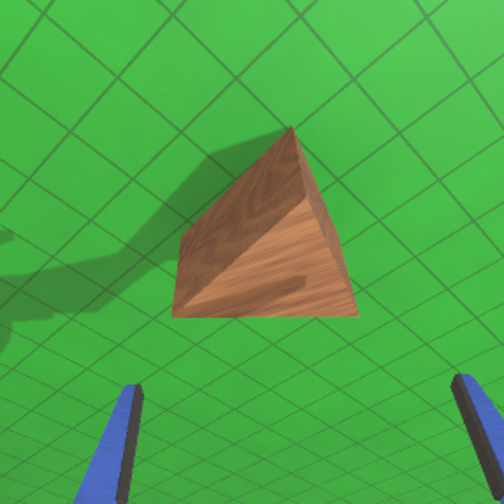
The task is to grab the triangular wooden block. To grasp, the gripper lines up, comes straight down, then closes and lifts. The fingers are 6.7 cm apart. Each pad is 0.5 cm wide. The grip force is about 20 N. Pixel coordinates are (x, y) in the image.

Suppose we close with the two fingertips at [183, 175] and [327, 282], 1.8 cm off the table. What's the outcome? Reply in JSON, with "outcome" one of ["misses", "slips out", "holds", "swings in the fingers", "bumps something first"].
{"outcome": "holds"}
